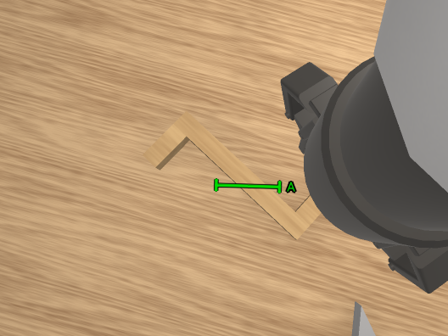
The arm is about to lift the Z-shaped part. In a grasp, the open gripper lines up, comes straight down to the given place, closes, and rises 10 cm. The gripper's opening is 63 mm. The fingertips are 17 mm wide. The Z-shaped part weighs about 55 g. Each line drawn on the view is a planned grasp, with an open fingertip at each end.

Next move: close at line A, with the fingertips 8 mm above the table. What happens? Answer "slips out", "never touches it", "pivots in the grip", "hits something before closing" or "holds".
holds
